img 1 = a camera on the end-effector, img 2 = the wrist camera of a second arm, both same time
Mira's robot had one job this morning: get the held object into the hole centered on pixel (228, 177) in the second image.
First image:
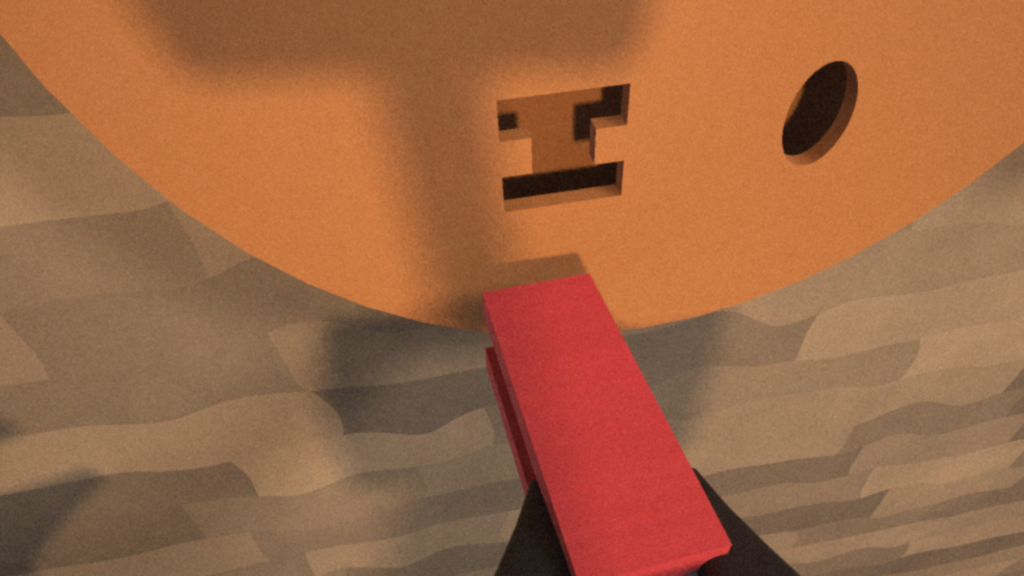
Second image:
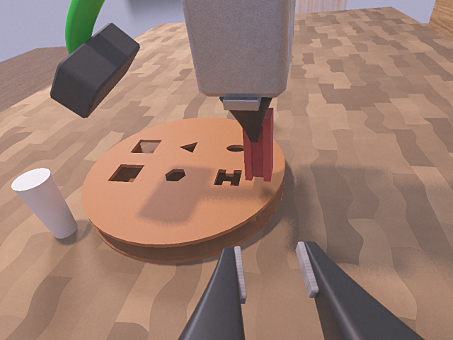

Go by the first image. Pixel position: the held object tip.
(535, 321)
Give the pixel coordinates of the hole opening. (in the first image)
(563, 151)
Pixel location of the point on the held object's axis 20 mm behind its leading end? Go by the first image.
(568, 404)
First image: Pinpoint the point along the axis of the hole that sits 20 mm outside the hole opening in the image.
(594, 221)
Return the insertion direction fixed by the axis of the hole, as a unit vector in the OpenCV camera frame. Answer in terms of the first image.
[-0.17, -0.68, 0.71]
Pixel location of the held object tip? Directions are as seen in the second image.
(259, 173)
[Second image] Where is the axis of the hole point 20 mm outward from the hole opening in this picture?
(225, 158)
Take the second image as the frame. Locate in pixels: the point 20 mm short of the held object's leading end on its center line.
(259, 152)
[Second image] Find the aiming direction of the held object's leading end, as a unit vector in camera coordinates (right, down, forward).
[0.08, 0.84, 0.54]
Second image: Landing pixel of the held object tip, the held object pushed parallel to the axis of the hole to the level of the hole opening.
(259, 184)
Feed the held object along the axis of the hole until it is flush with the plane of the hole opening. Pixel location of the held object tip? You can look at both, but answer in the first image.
(524, 280)
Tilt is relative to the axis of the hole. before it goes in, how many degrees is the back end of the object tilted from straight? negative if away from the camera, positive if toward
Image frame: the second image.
-5°
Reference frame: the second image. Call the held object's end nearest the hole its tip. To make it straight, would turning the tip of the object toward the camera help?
No
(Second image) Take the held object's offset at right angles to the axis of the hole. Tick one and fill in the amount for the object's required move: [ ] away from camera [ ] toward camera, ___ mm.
Away from camera, 13.0 mm
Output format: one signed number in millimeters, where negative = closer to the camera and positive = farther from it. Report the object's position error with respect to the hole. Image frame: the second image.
-13.0
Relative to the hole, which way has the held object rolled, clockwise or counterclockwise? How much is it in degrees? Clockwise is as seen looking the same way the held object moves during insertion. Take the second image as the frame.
3 degrees clockwise
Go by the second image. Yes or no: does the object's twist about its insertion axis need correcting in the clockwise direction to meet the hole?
No
